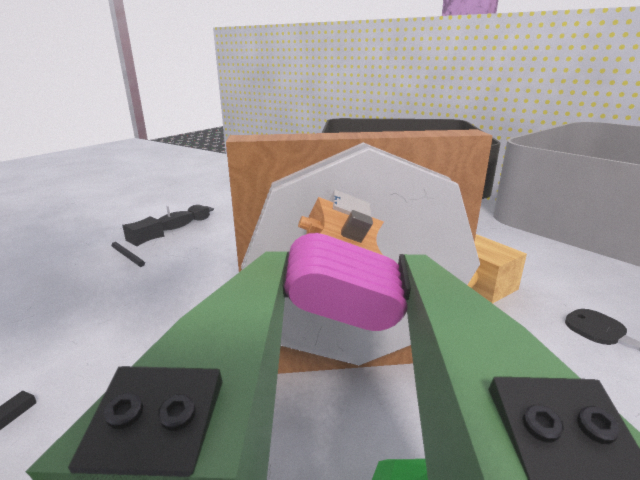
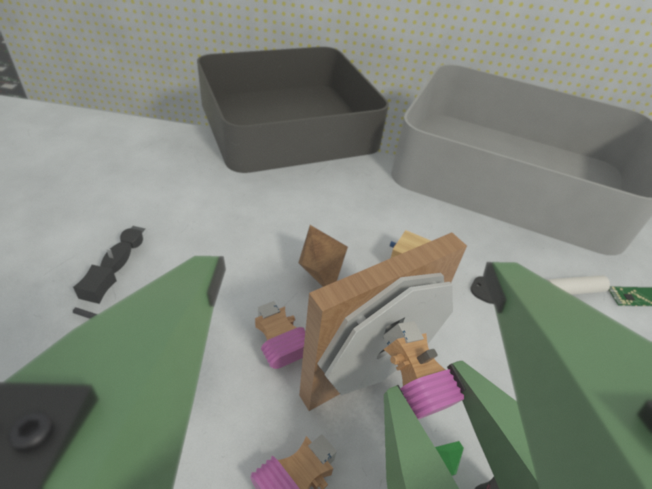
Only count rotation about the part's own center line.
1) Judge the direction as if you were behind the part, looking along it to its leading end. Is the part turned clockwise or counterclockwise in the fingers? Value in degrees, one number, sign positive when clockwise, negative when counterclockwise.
22.5
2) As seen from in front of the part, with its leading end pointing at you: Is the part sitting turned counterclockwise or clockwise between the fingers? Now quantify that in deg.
22.5° counterclockwise
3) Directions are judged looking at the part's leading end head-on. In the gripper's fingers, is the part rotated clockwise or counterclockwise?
counterclockwise
